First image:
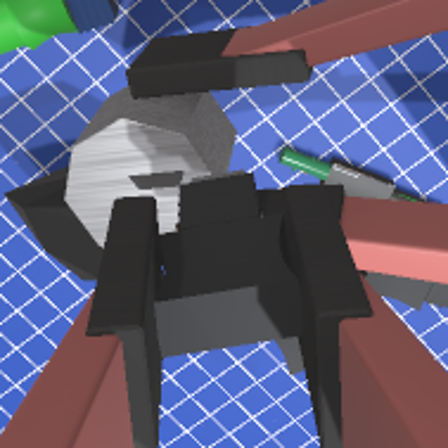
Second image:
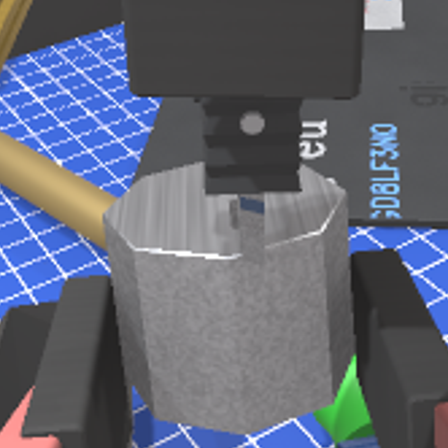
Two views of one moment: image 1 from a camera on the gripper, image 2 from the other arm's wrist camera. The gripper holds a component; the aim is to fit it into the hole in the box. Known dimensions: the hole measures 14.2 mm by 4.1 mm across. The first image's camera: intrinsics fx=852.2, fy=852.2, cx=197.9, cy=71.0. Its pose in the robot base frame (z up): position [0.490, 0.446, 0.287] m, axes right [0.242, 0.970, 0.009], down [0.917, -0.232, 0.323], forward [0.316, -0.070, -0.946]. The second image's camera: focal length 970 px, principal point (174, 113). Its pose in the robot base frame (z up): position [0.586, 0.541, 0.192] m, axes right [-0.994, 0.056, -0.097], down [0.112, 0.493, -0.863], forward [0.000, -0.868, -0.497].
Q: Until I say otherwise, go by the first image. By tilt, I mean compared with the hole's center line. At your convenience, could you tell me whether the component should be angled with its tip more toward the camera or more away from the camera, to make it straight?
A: Toward

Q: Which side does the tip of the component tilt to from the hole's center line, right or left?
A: Left

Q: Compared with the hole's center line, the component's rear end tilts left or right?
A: Right

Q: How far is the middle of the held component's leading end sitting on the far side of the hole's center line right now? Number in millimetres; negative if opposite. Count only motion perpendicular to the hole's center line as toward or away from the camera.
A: -8.5

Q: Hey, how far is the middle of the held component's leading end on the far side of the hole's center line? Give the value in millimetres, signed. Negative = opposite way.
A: -8.5
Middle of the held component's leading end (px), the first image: (218, 179)
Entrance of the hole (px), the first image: (157, 180)
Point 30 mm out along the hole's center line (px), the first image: (125, 249)
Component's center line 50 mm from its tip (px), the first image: (227, 292)
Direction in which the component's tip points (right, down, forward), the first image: [-0.01, -0.28, 0.96]
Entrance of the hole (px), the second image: (243, 213)
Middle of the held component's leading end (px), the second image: (250, 239)
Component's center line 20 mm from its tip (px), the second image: (249, 116)
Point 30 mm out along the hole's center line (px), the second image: (226, 27)
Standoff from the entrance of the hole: 3.1 mm
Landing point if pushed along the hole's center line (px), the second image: (252, 259)
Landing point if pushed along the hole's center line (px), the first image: (220, 173)

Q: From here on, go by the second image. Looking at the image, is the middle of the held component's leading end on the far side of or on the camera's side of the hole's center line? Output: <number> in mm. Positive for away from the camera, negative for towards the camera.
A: -15.7

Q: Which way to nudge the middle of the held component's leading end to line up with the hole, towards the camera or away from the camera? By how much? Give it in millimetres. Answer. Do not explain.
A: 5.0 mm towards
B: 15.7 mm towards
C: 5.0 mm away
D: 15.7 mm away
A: D
